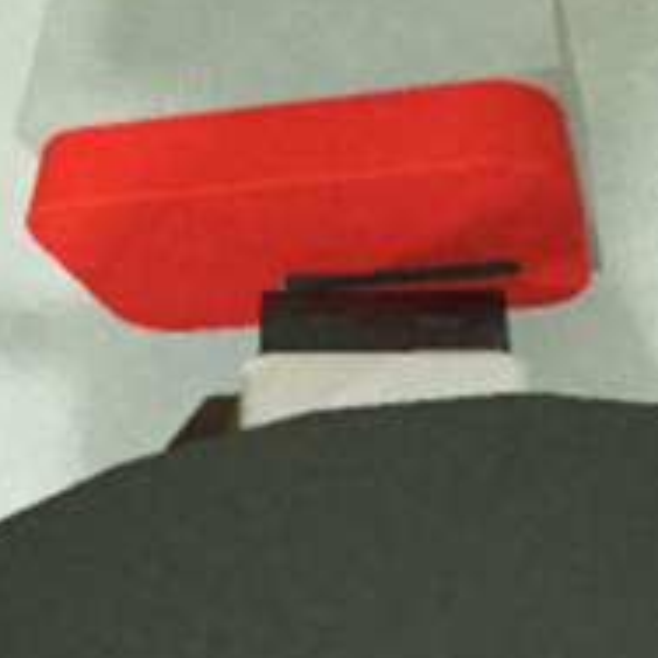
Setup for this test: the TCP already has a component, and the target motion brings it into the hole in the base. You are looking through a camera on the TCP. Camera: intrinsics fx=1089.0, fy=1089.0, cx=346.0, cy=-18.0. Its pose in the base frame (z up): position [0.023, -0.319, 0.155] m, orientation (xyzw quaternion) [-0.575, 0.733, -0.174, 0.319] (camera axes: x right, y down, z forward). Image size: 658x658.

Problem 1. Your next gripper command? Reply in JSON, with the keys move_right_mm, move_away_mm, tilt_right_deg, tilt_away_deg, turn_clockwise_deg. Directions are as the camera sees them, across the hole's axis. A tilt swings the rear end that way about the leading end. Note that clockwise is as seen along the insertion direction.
{"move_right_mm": 1.8, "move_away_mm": 0.2, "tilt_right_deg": -3, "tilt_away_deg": -3, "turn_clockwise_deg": -16}
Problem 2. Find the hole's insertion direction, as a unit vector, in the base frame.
[0.98, -0.19, 0.00]
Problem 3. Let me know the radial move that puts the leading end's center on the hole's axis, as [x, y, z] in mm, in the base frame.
[-0.3, -1.7, -0.6]
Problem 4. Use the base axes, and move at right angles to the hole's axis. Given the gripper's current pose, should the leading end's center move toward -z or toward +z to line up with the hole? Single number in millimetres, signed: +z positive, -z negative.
-1
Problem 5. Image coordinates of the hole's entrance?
(397, 276)
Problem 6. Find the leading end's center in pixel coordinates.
(382, 295)
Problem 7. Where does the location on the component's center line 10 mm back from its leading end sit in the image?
(385, 375)
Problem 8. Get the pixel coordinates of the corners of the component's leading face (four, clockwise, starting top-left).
(260, 289), (506, 288), (502, 300), (261, 301)
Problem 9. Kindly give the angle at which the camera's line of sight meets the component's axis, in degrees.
70°
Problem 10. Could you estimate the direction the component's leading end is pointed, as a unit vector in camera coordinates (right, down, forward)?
[-0.01, -0.80, 0.60]
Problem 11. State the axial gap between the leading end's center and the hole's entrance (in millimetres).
3 mm
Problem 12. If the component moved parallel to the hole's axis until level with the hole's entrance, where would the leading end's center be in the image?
(383, 275)
